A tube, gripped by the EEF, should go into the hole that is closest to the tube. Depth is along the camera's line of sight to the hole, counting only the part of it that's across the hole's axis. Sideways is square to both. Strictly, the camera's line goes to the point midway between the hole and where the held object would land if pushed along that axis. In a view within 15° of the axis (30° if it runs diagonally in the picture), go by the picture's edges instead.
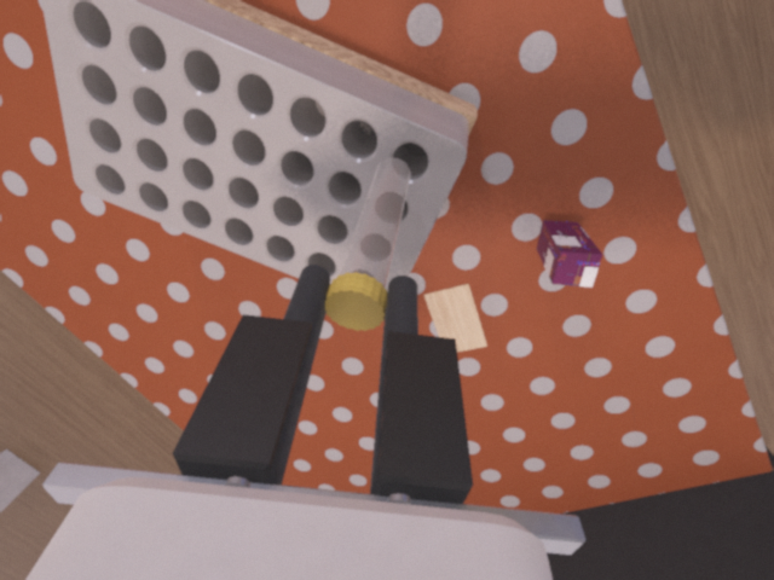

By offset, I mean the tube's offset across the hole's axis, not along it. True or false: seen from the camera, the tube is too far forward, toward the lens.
False
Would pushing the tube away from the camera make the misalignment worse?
Yes
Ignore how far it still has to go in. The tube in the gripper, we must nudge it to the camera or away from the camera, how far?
To the camera, 5.6 mm.
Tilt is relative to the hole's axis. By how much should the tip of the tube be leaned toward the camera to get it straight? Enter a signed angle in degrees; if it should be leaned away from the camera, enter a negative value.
-9.5°
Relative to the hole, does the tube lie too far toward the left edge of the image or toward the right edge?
It lies too far toward the left edge.
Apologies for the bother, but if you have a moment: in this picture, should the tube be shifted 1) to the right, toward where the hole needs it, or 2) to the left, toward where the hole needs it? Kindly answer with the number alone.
1
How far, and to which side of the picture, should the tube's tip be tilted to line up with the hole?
5.4° to the right
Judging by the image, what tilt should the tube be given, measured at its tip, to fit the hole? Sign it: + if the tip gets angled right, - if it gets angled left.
5.4°
